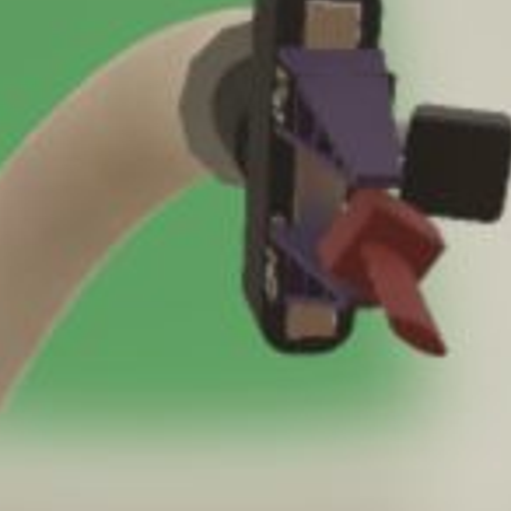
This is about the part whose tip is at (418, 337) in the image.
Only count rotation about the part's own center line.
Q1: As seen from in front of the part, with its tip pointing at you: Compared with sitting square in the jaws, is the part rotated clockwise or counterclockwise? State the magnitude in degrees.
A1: clockwise, 31°
